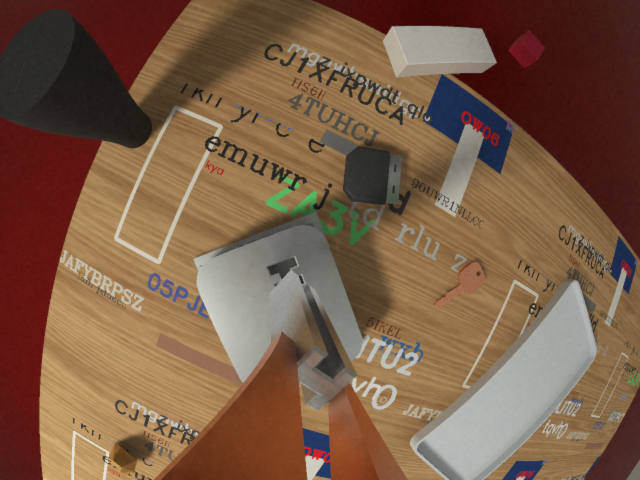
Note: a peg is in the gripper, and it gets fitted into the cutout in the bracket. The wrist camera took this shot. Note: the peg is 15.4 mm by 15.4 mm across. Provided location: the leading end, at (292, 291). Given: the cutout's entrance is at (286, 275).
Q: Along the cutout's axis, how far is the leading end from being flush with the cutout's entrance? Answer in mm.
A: Can't tell exactly when looking along the axis: roughly 17 to 35 mm. A side view would help.
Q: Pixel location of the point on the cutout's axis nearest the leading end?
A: (287, 285)
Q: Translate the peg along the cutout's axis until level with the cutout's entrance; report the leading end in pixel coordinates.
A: (290, 280)
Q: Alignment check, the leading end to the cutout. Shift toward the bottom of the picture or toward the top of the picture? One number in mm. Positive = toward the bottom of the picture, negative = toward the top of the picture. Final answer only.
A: -3.0
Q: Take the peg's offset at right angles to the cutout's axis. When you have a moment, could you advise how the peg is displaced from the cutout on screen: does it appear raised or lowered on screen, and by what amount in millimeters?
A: Lowered, 3.0 mm
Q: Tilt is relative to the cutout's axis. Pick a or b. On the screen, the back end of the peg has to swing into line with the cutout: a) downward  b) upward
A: b
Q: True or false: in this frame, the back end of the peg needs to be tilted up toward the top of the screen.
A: True
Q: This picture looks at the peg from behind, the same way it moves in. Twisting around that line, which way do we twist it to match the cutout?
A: Clockwise.
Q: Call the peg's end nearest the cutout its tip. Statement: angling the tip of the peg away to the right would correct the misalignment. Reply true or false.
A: true
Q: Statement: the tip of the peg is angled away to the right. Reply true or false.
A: false
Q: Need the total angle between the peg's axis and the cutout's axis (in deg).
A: 6 degrees
